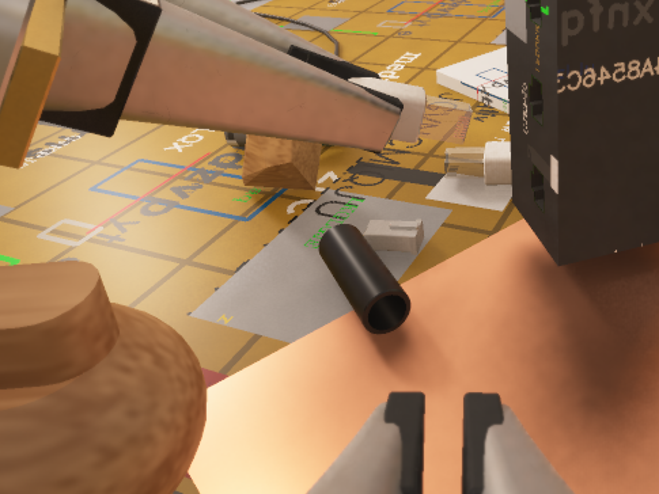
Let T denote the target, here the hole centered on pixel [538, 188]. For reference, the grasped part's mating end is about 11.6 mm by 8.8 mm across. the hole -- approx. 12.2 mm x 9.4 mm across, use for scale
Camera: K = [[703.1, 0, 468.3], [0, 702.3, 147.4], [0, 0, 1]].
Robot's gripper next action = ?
Swing the grasped part's tail end 20.2° down in the image, pivoting on its tip. Twist it 2.8° counterclockwise, as seen from its tail end. Move the grasped part 24 mm down in the image and 20 mm closer to the camera. Then push it straight in.

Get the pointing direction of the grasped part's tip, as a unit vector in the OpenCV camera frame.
[0.96, 0.17, 0.24]

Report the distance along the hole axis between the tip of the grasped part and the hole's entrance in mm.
12 mm

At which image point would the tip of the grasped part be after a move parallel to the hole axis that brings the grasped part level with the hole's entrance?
(503, 117)
